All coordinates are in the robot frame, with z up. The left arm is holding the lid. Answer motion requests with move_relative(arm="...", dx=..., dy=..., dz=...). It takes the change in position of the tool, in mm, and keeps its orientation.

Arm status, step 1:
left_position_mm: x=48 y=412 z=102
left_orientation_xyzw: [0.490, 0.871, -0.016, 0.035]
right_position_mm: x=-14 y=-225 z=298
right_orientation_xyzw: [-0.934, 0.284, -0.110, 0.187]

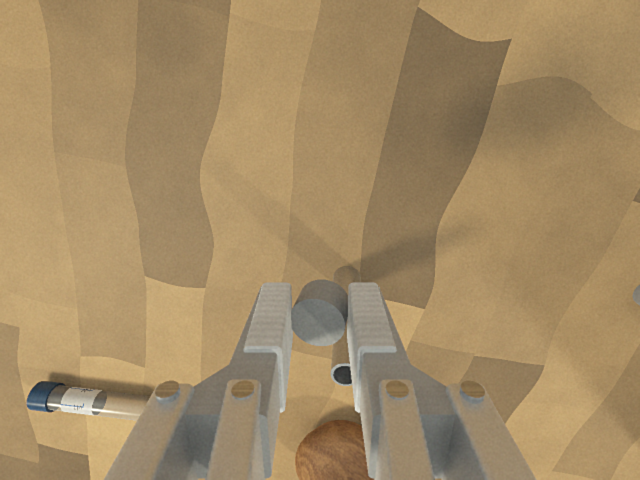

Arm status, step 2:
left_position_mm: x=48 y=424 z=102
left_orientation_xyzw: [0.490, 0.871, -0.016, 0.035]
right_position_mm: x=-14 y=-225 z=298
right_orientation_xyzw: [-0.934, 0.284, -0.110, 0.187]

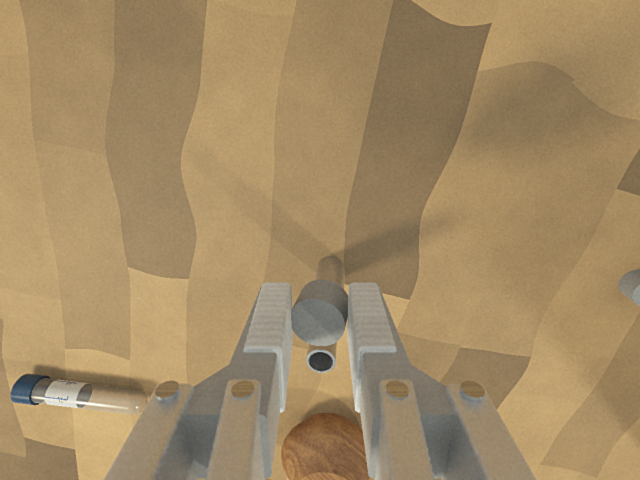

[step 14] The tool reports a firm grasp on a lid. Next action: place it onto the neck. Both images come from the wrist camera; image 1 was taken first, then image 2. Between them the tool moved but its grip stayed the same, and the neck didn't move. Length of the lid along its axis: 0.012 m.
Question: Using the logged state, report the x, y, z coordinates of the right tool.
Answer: x=-14 y=-225 z=298
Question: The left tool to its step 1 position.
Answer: move_relative(arm="left", dx=0, dy=-12, dz=0)
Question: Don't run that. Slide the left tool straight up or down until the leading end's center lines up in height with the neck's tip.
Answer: move_relative(arm="left", dx=0, dy=0, dz=-13)
